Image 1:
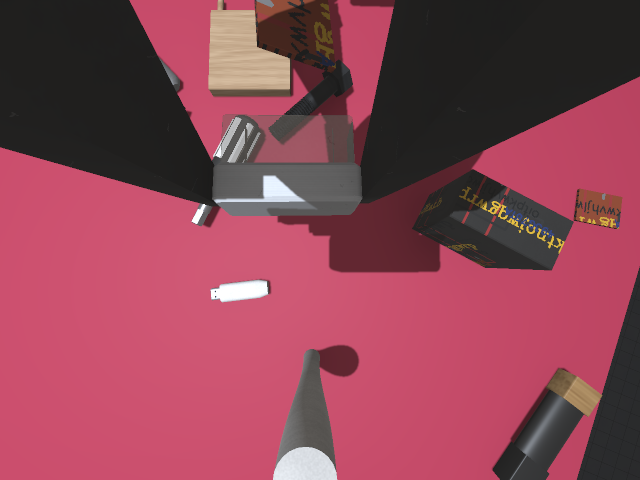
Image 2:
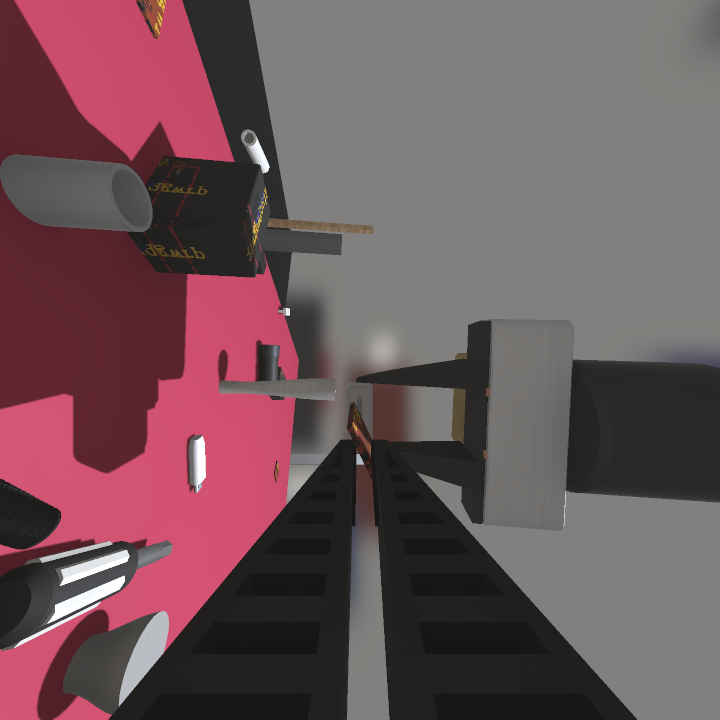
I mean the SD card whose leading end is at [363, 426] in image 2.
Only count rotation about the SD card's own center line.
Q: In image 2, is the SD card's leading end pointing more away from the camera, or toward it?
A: away

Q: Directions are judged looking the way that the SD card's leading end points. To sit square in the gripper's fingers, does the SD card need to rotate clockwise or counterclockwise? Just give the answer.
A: clockwise
